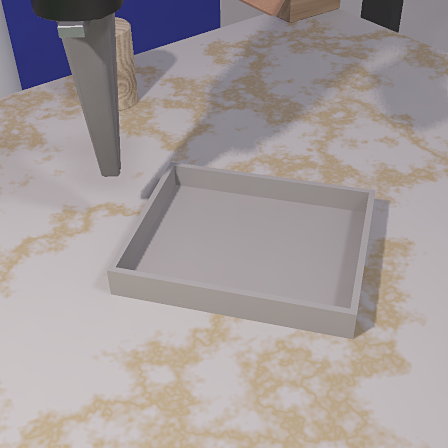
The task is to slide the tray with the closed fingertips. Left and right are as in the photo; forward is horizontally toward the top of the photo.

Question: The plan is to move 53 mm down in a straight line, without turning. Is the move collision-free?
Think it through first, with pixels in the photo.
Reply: Path of the gripper's tip: (111, 173) to (121, 235)
Height above the table: 42 mm to -11 mm
After 43 mm, a finger hits the table at (127, 224).
Answer: No.
